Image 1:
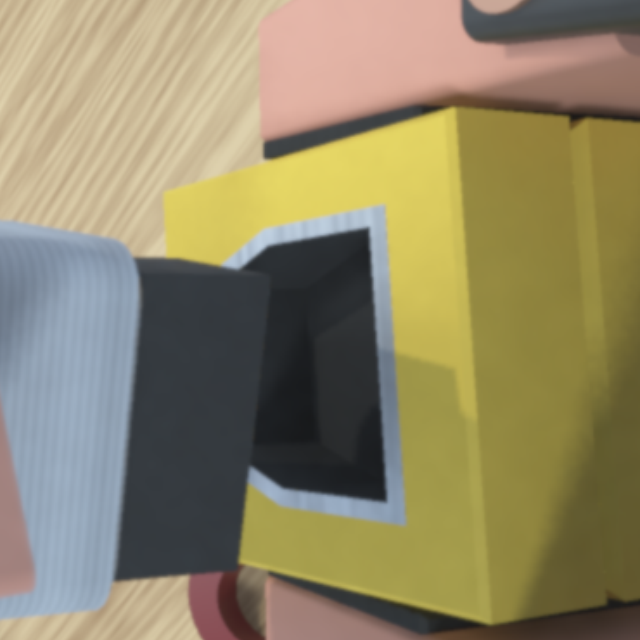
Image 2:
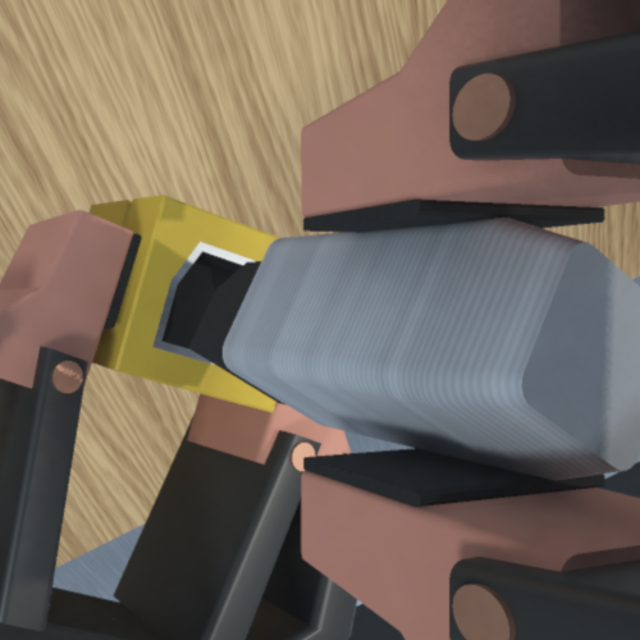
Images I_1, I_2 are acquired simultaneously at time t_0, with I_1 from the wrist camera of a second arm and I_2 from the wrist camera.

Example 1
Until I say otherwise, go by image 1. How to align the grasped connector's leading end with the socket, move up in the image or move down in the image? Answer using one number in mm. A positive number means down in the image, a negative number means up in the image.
-1.6

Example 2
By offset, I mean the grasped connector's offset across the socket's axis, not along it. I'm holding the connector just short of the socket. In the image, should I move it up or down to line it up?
up

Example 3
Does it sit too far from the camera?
No.

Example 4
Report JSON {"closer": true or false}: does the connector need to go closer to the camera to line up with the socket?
{"closer": false}

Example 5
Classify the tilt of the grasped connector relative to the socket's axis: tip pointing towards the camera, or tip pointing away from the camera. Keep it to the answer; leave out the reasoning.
Towards

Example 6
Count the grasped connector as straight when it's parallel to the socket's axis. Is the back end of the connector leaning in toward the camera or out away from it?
away

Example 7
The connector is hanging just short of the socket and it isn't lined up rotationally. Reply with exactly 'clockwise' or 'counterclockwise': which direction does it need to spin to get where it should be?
counterclockwise

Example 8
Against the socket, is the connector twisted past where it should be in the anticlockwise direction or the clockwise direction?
clockwise
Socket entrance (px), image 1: (291, 365)
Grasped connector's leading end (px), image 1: (181, 395)
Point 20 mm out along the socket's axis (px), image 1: (35, 375)
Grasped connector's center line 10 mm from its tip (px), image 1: (35, 398)
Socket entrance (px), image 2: (221, 308)
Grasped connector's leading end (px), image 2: (255, 329)
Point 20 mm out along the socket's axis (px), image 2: (313, 320)
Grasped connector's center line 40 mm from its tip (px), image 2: (560, 355)
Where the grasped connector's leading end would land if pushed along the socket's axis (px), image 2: (209, 321)
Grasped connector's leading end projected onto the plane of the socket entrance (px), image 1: (319, 388)

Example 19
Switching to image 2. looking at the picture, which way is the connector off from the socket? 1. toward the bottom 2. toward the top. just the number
1
